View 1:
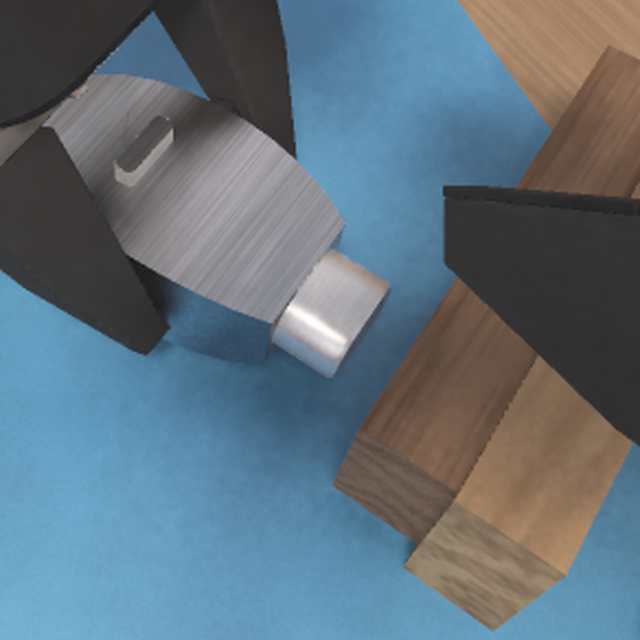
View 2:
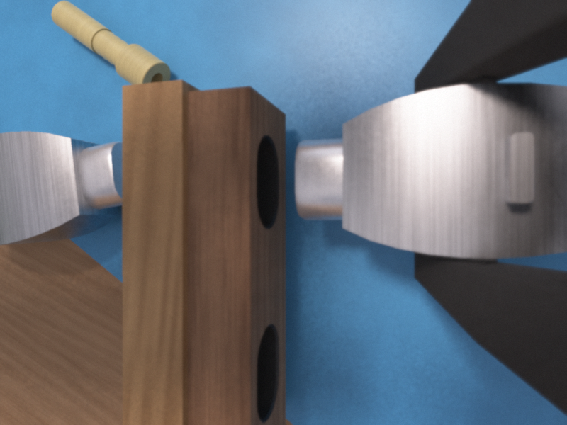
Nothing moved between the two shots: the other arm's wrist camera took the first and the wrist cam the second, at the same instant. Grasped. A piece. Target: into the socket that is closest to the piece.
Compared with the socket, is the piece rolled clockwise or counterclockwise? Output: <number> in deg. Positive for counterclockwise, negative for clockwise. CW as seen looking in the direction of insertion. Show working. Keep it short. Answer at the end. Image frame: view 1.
Across its tip, its midline runs from x=334, y=374 to x=390, y=292
Matched to the socket, that would run from x=334, y=374 to x=390, y=292
So it's rolled about 0°
Answer: 0

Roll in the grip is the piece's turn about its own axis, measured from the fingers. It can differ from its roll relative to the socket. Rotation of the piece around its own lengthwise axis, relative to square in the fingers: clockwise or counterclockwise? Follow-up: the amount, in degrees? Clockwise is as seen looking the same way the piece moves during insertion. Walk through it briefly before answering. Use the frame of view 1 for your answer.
Across its tip, its midline runs from x=334, y=374 to x=390, y=292
Square in the fingers, that would run from x=334, y=374 to x=390, y=292
So it's rolled about 0°
Answer: 0 deg

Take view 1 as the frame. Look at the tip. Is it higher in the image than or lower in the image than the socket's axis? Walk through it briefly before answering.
Tip at x=363, y=332, socket at x=411, y=355
Gap along the axis ≈ 10.7 mm
Pushed straight in, it lands at x=408, y=360
Its miss has a component of 6.1 px toward the bottom of the picture
Scale that way ≈ 4.75 px/mm
Offset = 6.1 / 4.75 = 1.3 mm
Answer: lower

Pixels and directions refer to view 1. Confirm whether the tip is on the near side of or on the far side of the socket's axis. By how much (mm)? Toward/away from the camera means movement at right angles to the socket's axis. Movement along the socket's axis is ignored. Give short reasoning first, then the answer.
View 1: tip at x=363, y=332, socket at x=411, y=355
View 2: tip at x=301, y=180, socket at x=268, y=182
Let g be the gap along the axis, d the offset away from view 1's camera, and s the offset downward in view 1
s ≈ 1.3 mm
In view 1 it looks 10.7 mm out along the axis: 1.0 g - 0.04 d = 10.7
In view 2 it looks -0.5 mm across the axis (down is positive): 0.52 d - 0.85 s = -0.5
Solving: g = 10.7 mm, d = 1.2 mm
Answer: 1.2 mm to the far side

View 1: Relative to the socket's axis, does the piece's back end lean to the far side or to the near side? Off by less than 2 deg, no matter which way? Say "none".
none

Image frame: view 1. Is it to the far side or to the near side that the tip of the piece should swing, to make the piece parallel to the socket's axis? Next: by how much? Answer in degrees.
0 deg
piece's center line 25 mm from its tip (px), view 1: x=264, y=270
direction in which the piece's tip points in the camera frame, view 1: [0.80, 0.49, -0.36]
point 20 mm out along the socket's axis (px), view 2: x=329, y=181
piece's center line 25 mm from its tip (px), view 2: x=381, y=178
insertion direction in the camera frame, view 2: [-0.96, 0.00, 0.27]
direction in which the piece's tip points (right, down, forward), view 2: [-0.96, 0.00, 0.27]
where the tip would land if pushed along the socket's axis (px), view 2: x=270, y=180
